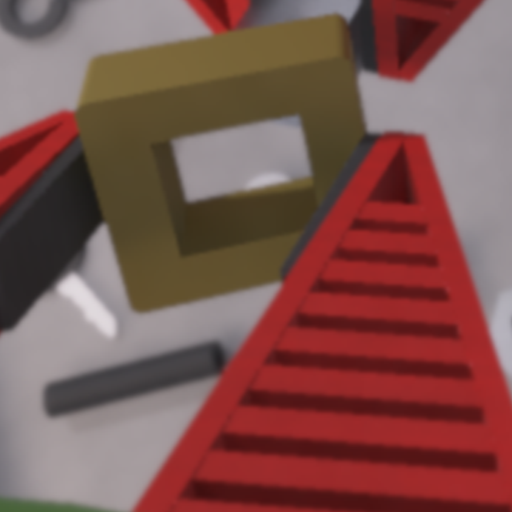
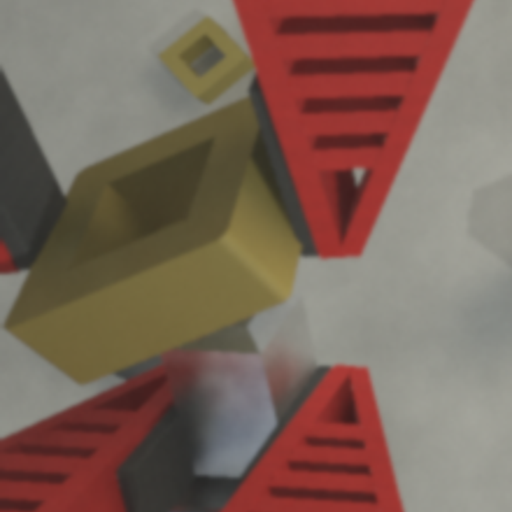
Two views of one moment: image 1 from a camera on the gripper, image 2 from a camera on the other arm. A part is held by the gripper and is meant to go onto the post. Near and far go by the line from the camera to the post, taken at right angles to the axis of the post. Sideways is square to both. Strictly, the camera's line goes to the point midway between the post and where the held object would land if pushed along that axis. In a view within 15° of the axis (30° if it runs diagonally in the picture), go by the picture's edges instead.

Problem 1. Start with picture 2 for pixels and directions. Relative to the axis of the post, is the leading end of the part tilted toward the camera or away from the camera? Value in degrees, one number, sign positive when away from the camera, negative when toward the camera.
0.3

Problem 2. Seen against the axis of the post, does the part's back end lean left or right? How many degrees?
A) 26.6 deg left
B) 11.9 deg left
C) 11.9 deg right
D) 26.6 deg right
A

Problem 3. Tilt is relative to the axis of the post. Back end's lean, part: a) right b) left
b

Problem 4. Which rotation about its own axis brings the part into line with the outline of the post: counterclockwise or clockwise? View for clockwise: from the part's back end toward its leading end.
clockwise

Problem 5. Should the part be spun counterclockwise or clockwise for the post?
Clockwise

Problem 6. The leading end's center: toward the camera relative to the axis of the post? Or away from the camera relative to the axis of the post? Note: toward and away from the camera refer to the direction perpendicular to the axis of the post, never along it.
toward

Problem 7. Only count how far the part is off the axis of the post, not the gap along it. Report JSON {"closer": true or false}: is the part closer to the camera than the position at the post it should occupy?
{"closer": true}

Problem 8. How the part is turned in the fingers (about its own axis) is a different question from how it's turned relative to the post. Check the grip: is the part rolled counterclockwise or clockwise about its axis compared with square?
counterclockwise
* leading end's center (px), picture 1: x=242, y=134
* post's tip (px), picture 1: x=270, y=99
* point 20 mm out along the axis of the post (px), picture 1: x=183, y=243
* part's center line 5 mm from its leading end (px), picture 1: x=240, y=161
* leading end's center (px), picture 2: x=209, y=261
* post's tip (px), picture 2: x=229, y=305
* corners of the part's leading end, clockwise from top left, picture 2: x=140, y=227, x=325, y=148, x=292, y=301, x=76, y=390
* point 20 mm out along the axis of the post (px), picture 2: x=190, y=143
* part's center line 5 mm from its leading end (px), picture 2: x=176, y=229
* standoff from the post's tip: 6.9 mm
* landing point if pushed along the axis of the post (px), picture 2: x=222, y=314
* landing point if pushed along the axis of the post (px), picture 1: x=270, y=89

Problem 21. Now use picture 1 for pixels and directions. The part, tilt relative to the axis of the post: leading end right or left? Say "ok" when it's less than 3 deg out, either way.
left
